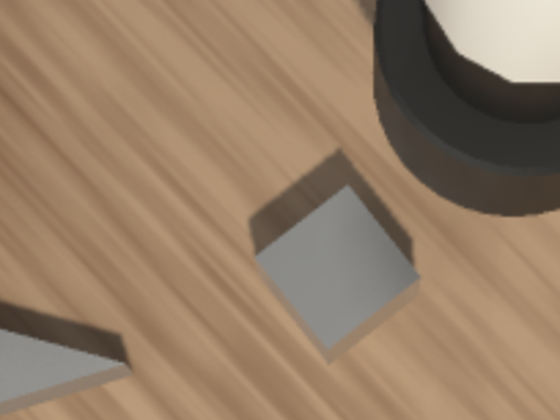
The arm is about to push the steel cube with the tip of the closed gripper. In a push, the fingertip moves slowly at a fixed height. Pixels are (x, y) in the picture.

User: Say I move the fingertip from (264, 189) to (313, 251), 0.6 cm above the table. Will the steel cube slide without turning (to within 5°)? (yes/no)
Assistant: yes

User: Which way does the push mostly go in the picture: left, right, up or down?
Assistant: down
